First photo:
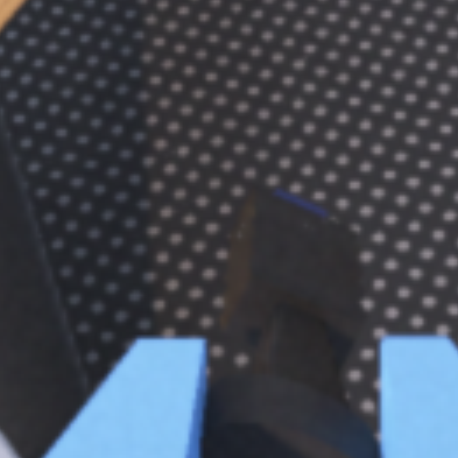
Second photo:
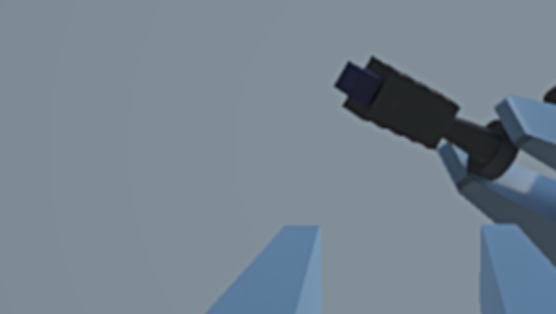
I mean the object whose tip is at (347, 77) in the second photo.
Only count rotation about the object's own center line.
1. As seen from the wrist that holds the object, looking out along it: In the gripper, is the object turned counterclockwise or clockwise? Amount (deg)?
25° clockwise
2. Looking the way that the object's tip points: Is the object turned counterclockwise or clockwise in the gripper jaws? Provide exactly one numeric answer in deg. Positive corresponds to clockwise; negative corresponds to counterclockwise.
25
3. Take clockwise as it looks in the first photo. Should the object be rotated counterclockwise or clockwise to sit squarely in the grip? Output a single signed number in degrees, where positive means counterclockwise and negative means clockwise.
25
